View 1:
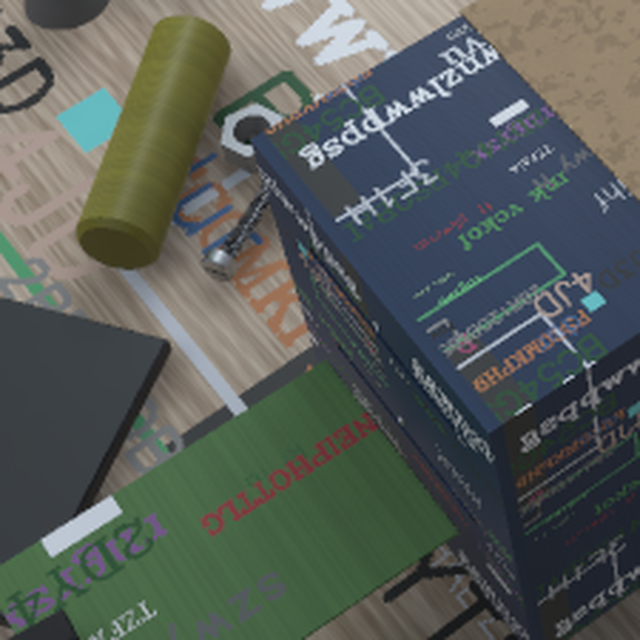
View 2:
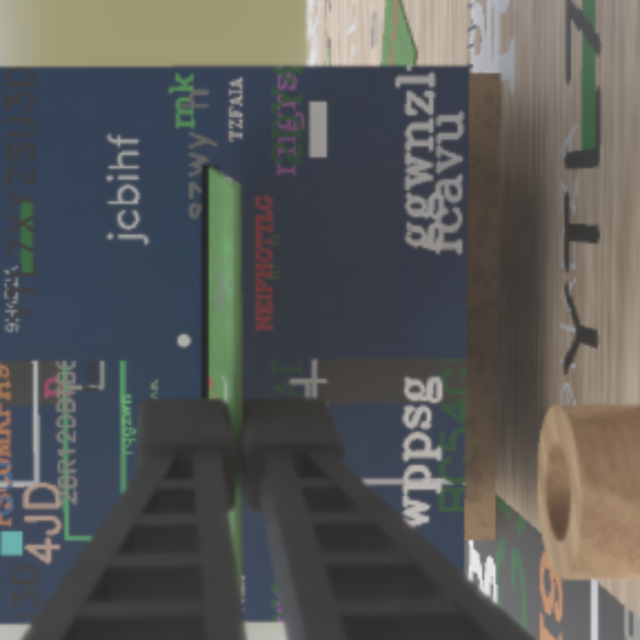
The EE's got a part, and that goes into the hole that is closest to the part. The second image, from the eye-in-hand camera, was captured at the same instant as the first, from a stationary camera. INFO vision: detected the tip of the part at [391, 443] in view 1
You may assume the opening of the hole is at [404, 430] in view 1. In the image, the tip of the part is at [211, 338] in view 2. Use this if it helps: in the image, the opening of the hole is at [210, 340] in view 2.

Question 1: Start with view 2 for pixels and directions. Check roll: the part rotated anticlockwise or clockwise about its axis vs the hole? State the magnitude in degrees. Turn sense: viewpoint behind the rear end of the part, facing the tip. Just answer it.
0°
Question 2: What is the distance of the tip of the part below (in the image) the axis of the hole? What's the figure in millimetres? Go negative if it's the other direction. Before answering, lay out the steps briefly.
Tip at [211, 338], hole at [210, 340]
Gap along the axis ≈ 4.0 mm
Pushed straight in, it lands at [210, 335]
Its miss has a component of 4.6 px toward the top of the picture
Scale that way ≈ 6.19 px/mm
Offset = 4.6 / 6.19 = 0.7 mm
Final answer: -0.7
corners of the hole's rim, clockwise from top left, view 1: [336, 341], [475, 519], [477, 525], [338, 348]
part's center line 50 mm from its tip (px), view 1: [191, 574]
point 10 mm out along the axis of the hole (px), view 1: [366, 456]
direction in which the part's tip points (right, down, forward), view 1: [0.81, -0.47, 0.35]
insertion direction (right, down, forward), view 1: [0.81, -0.48, 0.35]
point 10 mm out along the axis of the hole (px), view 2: [212, 348]
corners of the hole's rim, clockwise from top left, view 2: [200, 164], [219, 164], [220, 512], [201, 512]
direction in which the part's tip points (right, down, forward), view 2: [-0.01, -0.08, 1.00]
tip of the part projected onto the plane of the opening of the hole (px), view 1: [406, 433]
